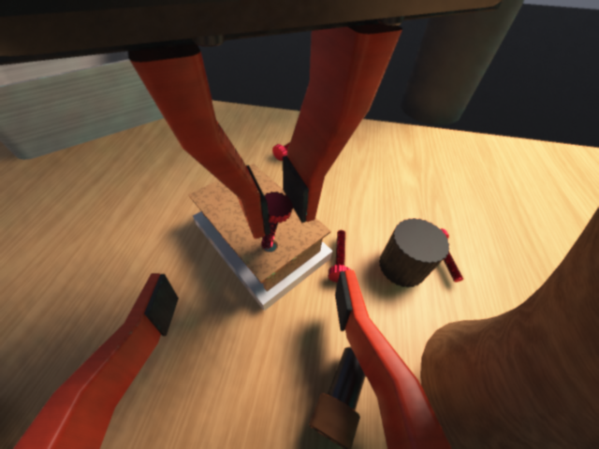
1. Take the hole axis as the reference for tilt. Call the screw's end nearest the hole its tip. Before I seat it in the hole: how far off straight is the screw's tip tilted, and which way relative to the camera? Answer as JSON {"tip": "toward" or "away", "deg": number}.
{"tip": "away", "deg": 4}
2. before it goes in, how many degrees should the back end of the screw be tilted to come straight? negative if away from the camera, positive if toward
-4°
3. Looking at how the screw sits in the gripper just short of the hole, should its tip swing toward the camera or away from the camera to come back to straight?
Its tip should swing 4° toward the camera.
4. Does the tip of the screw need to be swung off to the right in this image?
Yes.
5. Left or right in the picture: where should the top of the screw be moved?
Left
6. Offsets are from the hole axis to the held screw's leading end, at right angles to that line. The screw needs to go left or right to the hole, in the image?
Right
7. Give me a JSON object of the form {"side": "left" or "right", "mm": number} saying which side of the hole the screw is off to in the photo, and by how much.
{"side": "left", "mm": 1.9}
